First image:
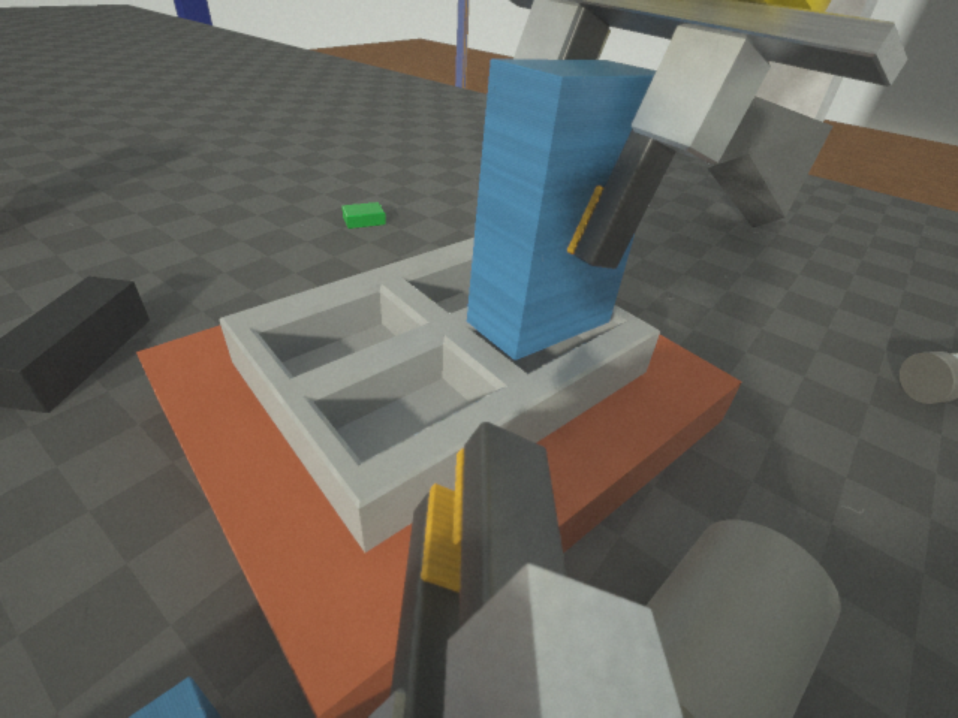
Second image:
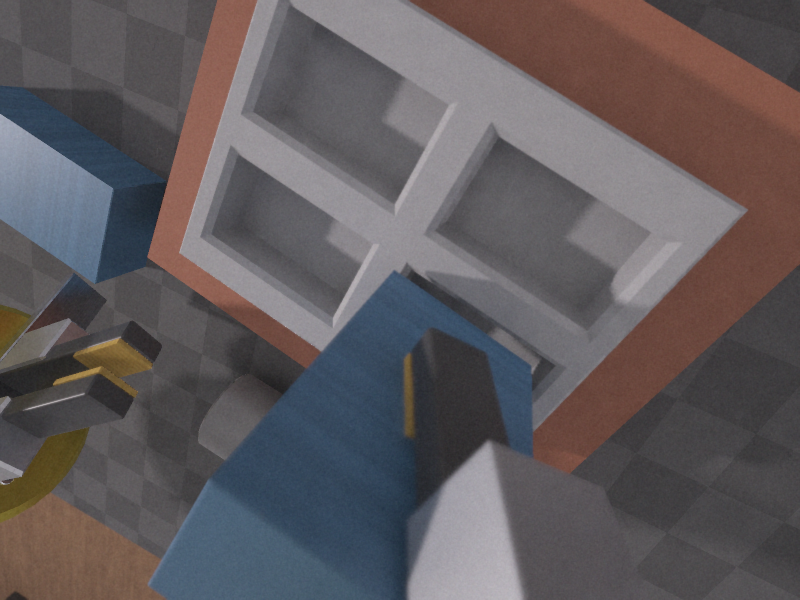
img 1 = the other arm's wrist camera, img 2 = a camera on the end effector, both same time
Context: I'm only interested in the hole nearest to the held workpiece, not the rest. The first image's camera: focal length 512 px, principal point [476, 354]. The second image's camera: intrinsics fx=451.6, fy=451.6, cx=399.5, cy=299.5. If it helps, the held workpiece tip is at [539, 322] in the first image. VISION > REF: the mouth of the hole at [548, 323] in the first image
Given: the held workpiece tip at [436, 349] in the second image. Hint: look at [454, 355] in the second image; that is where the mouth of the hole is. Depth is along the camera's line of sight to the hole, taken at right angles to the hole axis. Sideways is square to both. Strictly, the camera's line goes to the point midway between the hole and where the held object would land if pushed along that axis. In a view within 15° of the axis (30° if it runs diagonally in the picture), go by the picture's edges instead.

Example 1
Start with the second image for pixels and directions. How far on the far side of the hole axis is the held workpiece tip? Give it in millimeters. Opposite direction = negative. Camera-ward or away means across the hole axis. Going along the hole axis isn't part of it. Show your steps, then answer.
The second image: tip at [436, 349], hole at [454, 355]
The first image: tip at [539, 322], hole at [548, 323]
Let g be the gap along the axis, d the offset away from the second image's camera, and s the offset to the right in the second image
s ≈ -5.3 mm
In the second image it looks 0.6 mm out along the axis: 0.49 g + 0.87 d + 0.04 s = 0.6
In the first image it looks -0.3 mm out along the axis: 0.83 g - 0.28 d + 0.49 s = -0.3
Solving: g = 2.6 mm, d = -0.5 mm
Final answer: -0.5
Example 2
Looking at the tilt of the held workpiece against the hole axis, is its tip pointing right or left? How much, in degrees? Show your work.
Tip at [436, 349]
50 mm back along its center line: [388, 473]
If it were straight, that would be at [374, 467]
The difference has a component of 15.5 px right
At about 5.41 px/mm, that's 15.5 / 5.41 = 2.9 mm
Its rear end leans asin(2.9 / 50) = 3° that way, so its tip points left
Final answer: left, 3 degrees
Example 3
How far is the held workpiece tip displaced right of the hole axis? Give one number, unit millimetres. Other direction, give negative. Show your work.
Tip at [436, 349], hole at [454, 355]
Gap along the axis ≈ 2.6 mm
Pushed straight in, it lands at [438, 346]
Its miss has a component of 18.4 px left
Scale that way ≈ 3.48 px/mm
Offset = 18.4 / 3.48 = 5.3 mm
Final answer: -5.3
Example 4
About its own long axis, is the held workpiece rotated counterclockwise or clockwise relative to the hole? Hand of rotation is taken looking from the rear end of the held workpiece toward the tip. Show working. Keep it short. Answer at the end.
Across its tip, its midline runs from [371, 304] to [502, 395]
Matched to the hole, that would run from [369, 306] to [504, 393]
So it's rolled about 3° clockwise
Final answer: clockwise
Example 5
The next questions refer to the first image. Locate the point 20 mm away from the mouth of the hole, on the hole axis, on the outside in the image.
[556, 275]
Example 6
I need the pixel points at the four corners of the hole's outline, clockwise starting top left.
[472, 326], [564, 287], [620, 320], [528, 368]
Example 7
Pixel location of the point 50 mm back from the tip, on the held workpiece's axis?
[566, 182]
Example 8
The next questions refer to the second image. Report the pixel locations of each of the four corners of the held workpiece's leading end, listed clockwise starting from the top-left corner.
[394, 269], [531, 364], [475, 423], [350, 336]
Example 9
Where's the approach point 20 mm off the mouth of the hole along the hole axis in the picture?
[438, 391]
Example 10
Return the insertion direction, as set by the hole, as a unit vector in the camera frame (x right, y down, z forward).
[0.31, -0.34, 0.89]
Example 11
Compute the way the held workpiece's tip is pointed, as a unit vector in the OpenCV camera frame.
[0.25, -0.36, 0.90]
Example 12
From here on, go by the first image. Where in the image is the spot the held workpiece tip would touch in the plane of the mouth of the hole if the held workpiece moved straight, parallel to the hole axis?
[538, 328]
